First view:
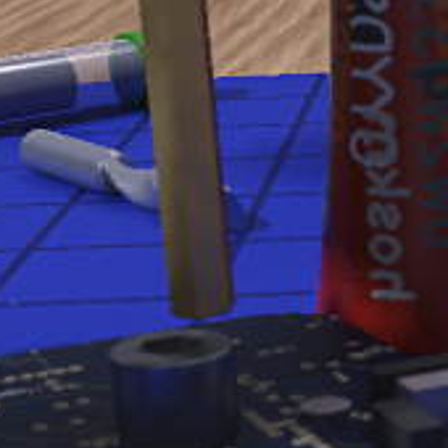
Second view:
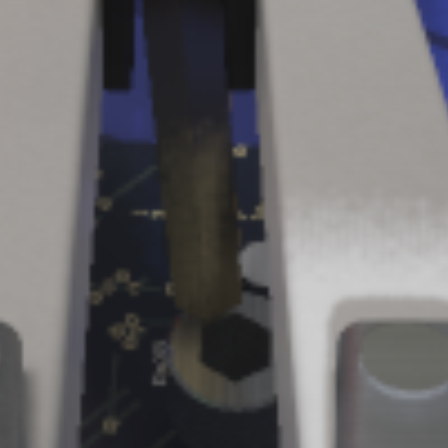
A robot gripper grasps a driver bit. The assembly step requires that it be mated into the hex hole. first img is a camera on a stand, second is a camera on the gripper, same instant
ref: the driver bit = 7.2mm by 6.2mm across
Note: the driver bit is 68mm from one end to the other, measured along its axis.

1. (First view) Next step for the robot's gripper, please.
Tilt the driver bit's top 3 degrees toward the camera, pivoting on its leading end. Twist it 3 degrees clockwise, as seen from its top. Move the driver bit 3.5 mm left and 3.9 mm toward the camera. Then push it straight in.
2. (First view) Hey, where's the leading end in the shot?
[203, 313]
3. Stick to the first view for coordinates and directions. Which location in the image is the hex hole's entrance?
[171, 345]
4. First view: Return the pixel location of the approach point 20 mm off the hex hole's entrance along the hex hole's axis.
[155, 152]
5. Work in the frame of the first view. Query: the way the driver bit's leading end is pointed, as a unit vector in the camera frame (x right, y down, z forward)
[0.07, 0.98, 0.20]
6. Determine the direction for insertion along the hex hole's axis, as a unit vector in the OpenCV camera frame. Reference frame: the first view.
[0.05, 0.96, 0.26]
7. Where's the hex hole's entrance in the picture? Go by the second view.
[236, 346]
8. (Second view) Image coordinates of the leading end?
[208, 290]
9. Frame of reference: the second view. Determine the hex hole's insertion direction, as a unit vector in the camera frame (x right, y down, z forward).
[0.00, 0.73, 0.69]
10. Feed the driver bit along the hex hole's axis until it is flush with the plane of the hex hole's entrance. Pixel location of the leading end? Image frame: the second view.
[208, 303]
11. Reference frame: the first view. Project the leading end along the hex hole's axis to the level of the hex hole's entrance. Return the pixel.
[205, 332]
